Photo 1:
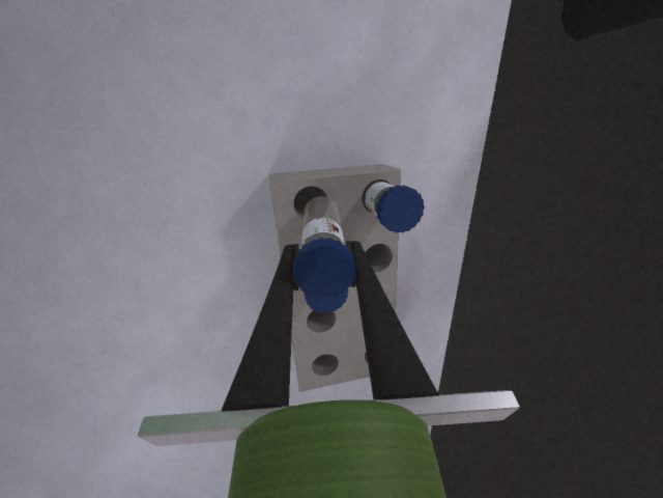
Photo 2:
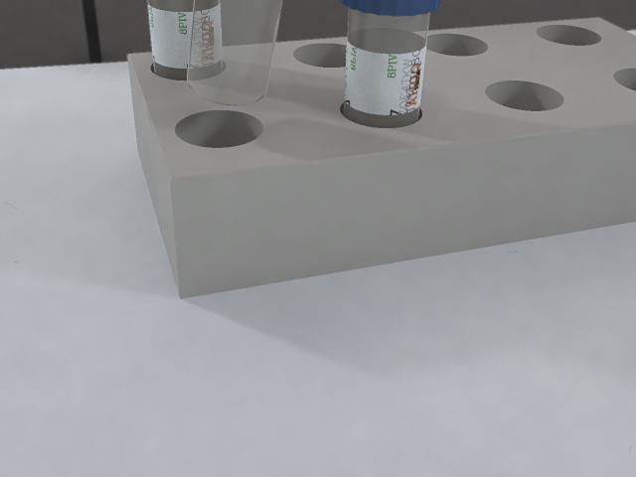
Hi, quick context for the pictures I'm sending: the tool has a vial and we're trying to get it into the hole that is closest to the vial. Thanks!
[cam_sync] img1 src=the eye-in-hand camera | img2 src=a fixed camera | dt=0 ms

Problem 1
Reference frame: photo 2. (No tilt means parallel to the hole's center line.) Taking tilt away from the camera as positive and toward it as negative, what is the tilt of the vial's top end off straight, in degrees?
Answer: -7.9°
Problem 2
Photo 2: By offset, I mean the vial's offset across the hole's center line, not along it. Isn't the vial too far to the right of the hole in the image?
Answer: Yes
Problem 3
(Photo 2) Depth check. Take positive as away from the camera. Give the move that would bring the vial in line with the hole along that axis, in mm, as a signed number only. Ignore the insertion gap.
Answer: -6
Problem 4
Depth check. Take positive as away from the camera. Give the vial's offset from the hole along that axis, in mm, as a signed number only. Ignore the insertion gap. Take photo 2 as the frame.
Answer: +6
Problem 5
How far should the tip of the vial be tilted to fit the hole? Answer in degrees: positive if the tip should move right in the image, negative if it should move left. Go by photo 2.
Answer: +8.2°
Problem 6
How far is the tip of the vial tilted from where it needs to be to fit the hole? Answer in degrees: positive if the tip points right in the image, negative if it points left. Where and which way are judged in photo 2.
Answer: -8.2°
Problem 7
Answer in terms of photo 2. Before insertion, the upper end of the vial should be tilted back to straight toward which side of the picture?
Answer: Left
